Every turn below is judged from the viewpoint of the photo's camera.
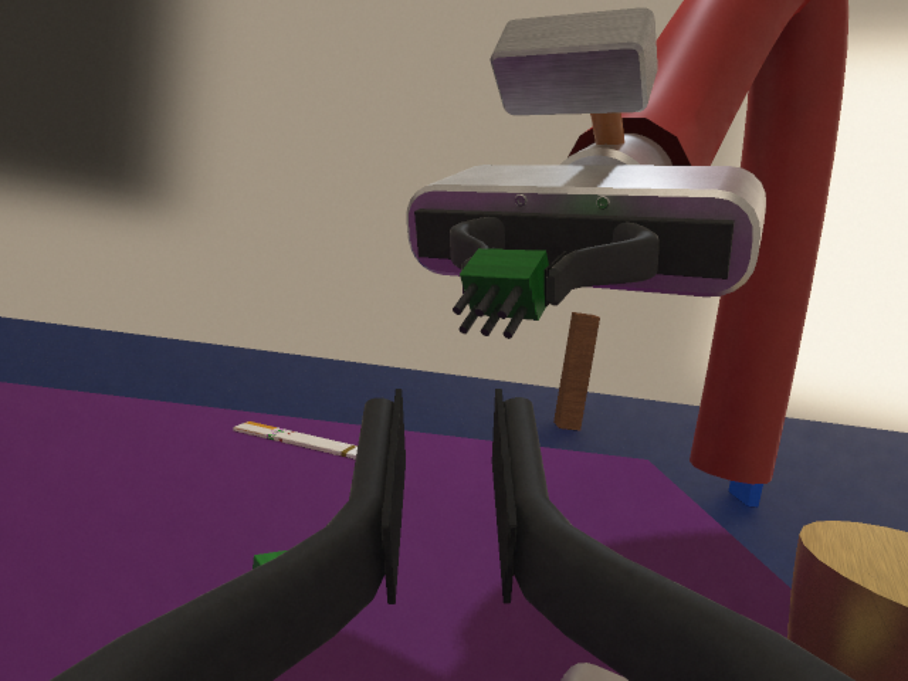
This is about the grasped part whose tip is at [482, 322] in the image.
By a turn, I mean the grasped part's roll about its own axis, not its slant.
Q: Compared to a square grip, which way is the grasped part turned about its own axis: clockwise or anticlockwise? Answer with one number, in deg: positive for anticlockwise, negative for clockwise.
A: 4.0
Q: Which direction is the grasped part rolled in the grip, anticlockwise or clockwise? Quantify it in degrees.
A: anticlockwise, 4.0 deg
